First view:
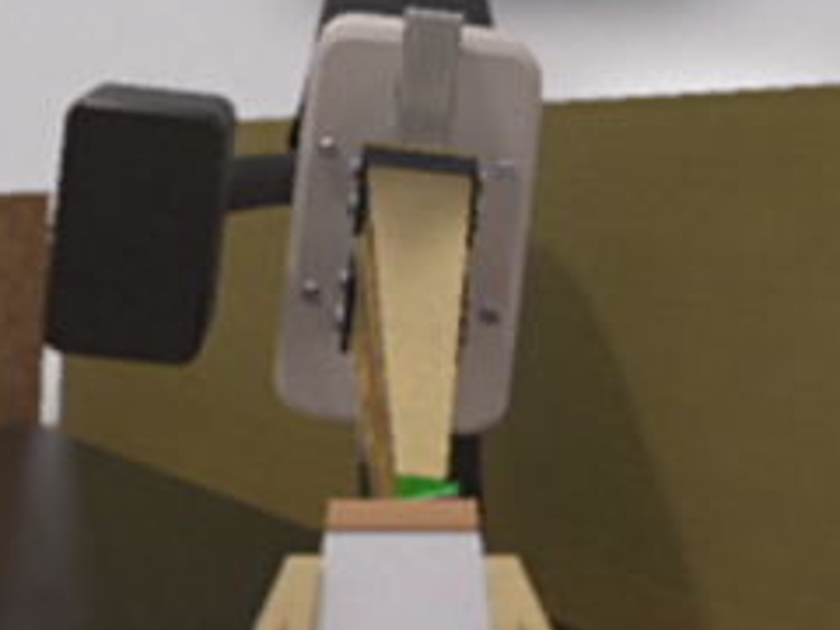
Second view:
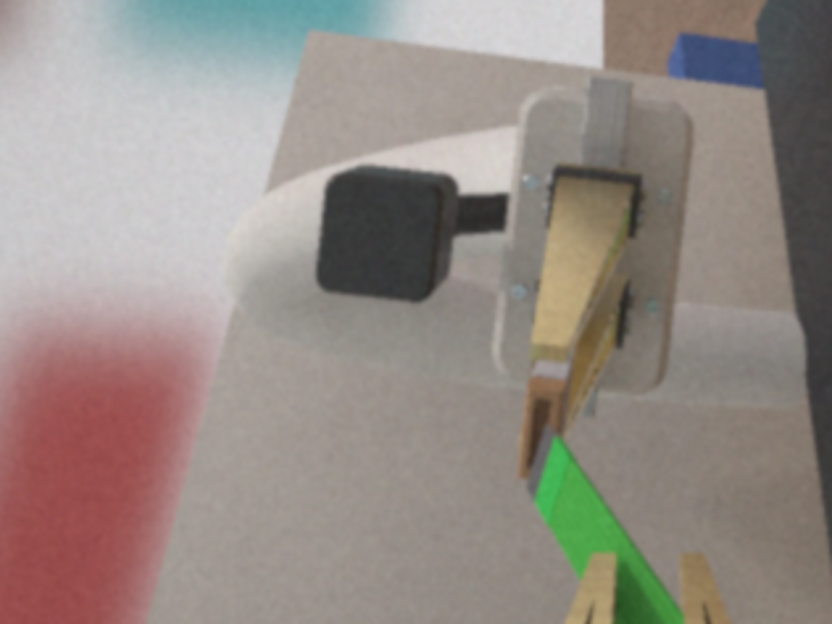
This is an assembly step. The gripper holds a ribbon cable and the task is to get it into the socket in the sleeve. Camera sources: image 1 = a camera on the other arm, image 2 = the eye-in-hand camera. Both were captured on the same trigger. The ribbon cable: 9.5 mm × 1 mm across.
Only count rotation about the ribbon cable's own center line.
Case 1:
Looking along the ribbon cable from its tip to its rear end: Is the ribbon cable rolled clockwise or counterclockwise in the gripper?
counterclockwise
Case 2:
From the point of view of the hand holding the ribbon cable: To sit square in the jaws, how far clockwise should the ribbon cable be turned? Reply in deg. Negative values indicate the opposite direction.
-19
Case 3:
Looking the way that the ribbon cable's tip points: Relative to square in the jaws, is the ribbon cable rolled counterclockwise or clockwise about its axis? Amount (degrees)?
clockwise, 19°
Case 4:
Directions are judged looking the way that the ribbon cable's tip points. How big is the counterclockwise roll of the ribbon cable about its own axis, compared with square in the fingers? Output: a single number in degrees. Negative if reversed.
-19
